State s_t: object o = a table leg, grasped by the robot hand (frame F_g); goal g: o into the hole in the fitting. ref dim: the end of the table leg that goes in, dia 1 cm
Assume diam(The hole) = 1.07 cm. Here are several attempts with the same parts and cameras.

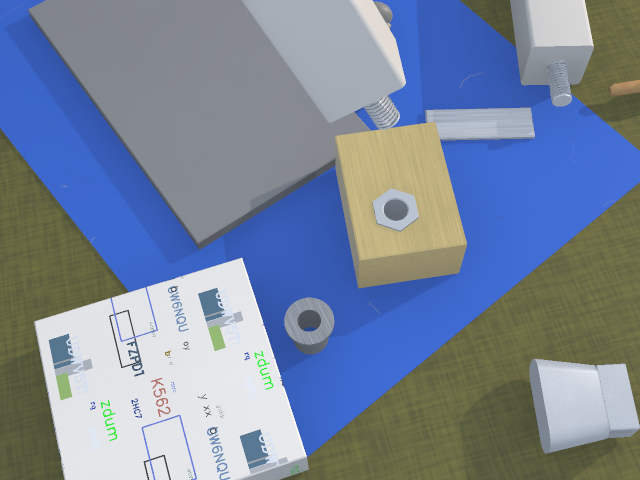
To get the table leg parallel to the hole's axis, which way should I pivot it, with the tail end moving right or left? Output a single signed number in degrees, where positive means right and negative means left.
29.5

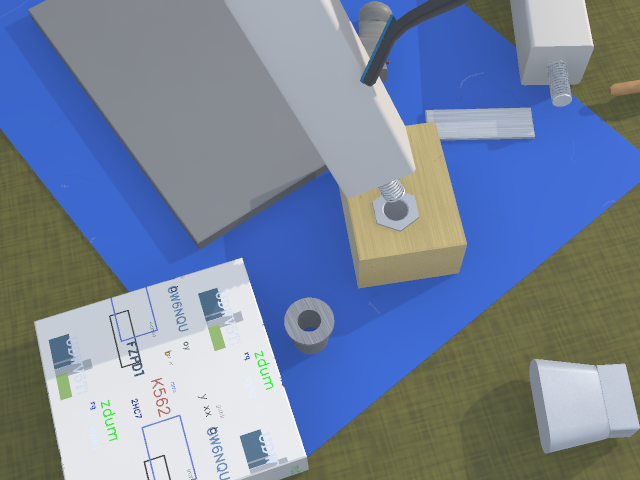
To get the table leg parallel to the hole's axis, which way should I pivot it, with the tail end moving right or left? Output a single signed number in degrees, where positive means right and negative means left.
25.3

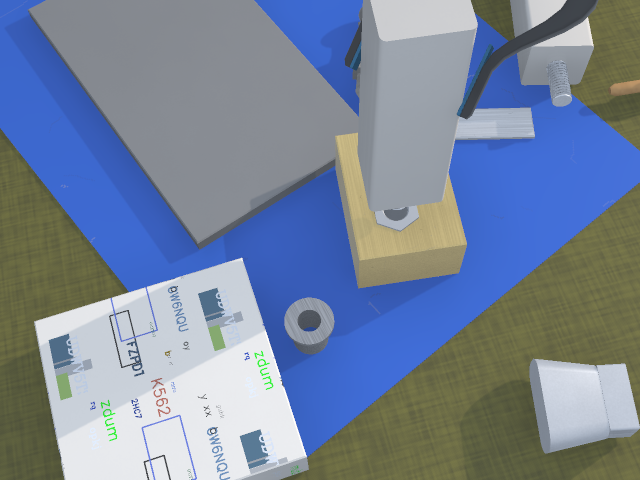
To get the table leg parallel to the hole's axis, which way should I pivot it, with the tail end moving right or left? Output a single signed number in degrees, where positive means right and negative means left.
0.0
